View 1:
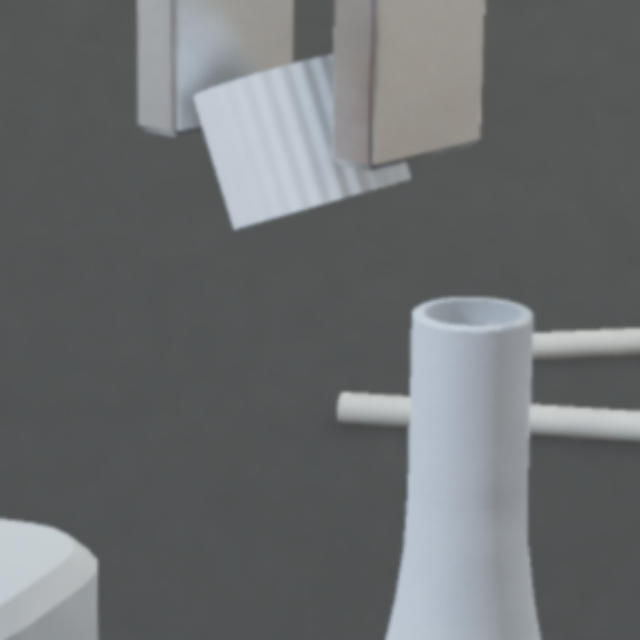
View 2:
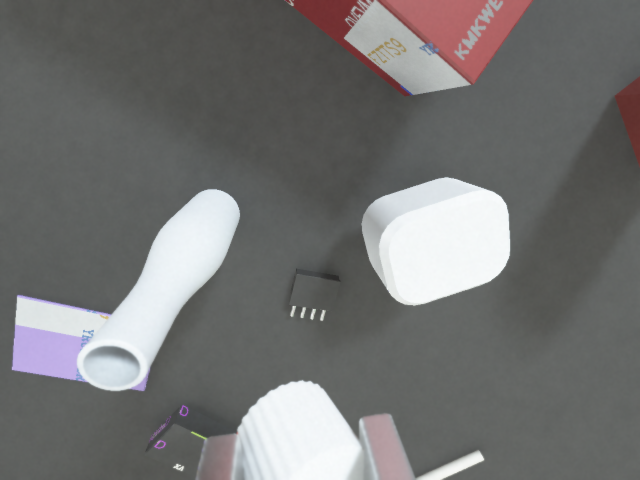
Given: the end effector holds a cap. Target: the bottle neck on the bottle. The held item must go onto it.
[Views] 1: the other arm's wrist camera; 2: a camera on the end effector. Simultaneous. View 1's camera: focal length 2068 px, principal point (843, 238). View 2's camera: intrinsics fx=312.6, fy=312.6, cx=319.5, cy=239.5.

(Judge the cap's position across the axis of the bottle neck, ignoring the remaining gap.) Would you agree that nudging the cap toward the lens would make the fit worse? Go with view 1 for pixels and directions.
No
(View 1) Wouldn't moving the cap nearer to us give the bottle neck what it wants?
Yes
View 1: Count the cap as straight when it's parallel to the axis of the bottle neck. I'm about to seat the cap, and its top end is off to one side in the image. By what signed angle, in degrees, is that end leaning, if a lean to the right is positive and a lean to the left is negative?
-18°
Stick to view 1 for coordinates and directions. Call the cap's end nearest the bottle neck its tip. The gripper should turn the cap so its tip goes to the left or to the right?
So the tip goes to the left.
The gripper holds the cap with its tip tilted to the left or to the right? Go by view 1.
The tip is tilted to the right.
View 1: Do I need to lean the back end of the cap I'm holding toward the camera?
Yes.
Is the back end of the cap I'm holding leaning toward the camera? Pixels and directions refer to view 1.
No.
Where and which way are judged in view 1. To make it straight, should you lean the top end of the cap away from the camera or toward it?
toward
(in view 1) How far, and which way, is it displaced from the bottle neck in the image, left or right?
14 mm left
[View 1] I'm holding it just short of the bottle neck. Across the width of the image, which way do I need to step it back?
To the right.
